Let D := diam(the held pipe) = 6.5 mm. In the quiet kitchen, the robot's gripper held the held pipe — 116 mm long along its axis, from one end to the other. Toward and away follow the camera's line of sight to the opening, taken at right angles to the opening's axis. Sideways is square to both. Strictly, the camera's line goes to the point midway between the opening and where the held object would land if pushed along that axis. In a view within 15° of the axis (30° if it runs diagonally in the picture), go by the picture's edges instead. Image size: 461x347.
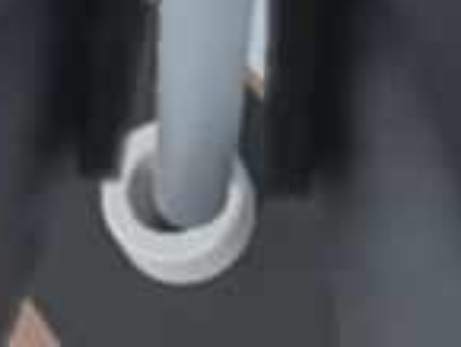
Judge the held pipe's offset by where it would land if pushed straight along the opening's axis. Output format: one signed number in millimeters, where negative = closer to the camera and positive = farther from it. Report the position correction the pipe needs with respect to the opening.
4.1

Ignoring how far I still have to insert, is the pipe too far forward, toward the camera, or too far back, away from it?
It's too far forward.

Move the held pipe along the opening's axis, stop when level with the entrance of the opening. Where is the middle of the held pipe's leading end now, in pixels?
(206, 218)

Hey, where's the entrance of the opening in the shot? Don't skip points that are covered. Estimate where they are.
(172, 186)

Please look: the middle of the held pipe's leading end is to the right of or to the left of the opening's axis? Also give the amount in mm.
1.3 mm right

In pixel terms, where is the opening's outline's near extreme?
(193, 226)

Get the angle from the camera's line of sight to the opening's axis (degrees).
21.0

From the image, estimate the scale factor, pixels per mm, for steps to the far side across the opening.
10.8

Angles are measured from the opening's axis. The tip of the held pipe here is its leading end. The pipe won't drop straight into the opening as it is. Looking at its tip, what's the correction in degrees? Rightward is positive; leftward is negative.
+10.9°

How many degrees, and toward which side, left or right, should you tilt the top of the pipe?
10.9 degrees, left

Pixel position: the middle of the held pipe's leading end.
(192, 190)

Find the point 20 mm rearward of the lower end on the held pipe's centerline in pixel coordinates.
(199, 99)

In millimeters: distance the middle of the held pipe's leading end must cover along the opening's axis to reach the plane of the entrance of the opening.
7.4 mm

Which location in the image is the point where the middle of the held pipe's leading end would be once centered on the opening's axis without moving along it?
(156, 158)

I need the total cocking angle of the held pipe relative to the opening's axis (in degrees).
11.8
